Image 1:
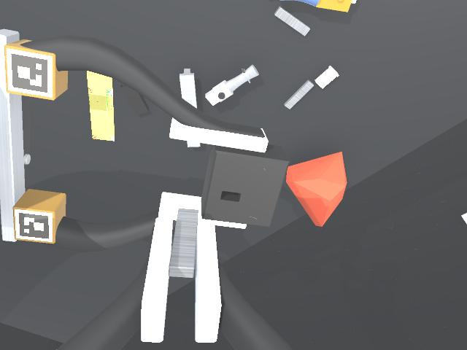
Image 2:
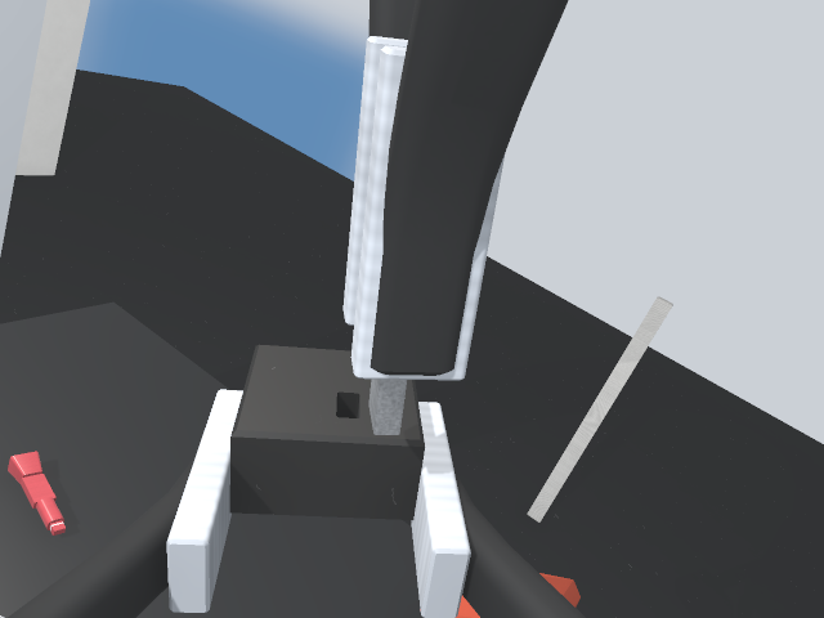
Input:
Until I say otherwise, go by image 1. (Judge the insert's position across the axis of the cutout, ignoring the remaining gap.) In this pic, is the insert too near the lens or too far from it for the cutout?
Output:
Too far

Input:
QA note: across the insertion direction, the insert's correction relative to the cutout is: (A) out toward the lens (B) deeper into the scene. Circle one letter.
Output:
A

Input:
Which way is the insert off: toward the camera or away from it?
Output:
Away from the camera, 1 mm.

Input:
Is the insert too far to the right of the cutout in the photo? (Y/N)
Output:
N

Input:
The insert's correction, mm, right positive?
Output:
18 mm

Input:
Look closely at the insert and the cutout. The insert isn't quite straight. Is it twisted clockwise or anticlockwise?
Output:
anticlockwise

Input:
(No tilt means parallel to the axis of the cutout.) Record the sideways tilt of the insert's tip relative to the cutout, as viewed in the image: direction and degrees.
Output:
Right, 3°

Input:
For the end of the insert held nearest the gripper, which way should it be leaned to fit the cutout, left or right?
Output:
right

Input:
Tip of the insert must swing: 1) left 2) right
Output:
1
